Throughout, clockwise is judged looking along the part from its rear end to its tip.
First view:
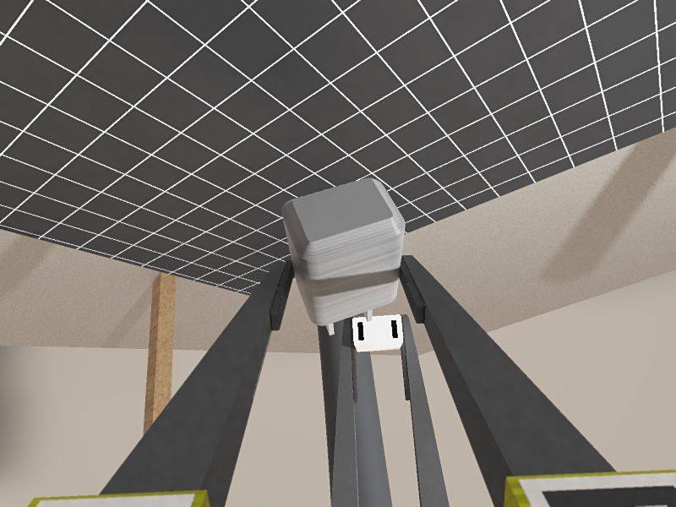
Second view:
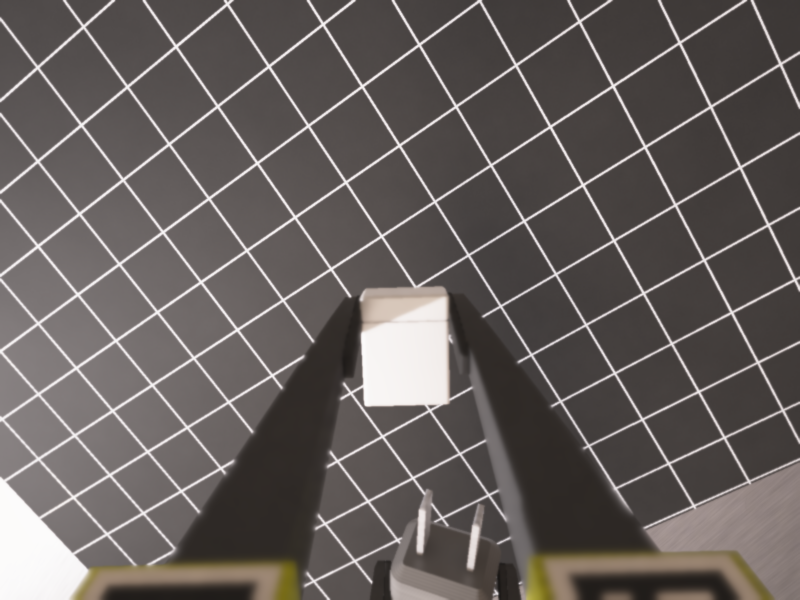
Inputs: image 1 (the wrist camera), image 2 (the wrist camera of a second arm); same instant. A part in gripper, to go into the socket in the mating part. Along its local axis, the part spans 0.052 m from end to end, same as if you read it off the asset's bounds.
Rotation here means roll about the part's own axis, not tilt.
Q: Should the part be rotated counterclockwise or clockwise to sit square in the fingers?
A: Clockwise

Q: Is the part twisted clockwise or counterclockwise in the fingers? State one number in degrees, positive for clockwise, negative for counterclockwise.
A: -18

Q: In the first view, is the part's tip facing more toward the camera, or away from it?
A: Away
